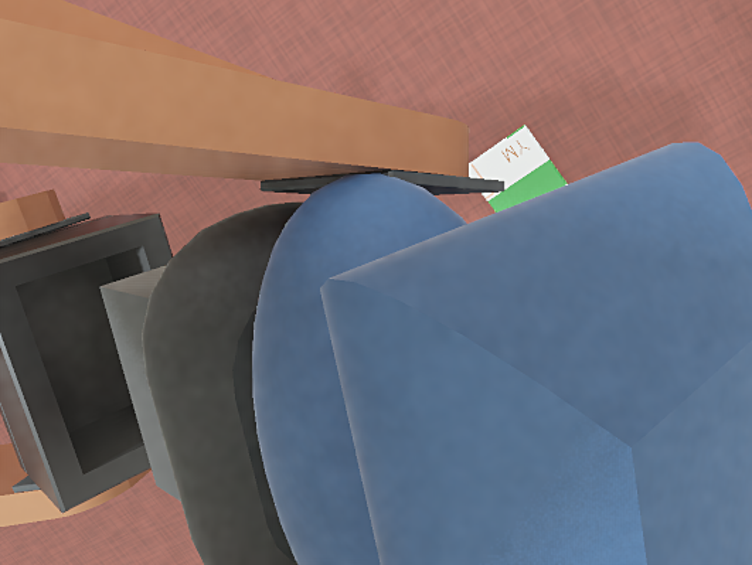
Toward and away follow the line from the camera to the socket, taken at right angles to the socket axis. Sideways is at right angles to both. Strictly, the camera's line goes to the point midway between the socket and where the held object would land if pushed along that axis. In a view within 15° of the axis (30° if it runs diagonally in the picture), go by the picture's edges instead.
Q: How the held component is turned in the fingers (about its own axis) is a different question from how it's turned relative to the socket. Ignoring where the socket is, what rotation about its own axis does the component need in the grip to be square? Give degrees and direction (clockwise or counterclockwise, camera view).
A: 16.5° clockwise
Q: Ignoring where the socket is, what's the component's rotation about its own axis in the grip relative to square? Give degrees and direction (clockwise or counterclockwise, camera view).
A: 16.5° counterclockwise
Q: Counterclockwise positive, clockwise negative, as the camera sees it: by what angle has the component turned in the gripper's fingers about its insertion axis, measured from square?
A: 16.5°
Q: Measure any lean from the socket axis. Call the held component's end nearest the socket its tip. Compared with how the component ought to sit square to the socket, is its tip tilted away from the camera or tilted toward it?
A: Toward it
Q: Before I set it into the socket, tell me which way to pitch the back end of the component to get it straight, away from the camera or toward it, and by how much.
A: Toward the camera by 4.3°
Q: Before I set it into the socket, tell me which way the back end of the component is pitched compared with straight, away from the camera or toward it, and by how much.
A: Away from the camera by 4.3°
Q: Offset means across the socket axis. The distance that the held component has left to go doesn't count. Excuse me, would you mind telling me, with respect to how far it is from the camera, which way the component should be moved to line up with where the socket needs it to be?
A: Nearer the camera
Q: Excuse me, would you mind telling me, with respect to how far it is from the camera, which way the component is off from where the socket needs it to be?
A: Too far from the camera
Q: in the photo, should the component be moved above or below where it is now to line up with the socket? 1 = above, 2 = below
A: 2
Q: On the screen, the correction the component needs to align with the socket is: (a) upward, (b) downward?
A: (b) downward
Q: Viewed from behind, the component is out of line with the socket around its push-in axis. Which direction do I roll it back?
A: Counterclockwise
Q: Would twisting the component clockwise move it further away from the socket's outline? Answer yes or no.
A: Yes
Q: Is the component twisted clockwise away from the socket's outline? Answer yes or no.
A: Yes
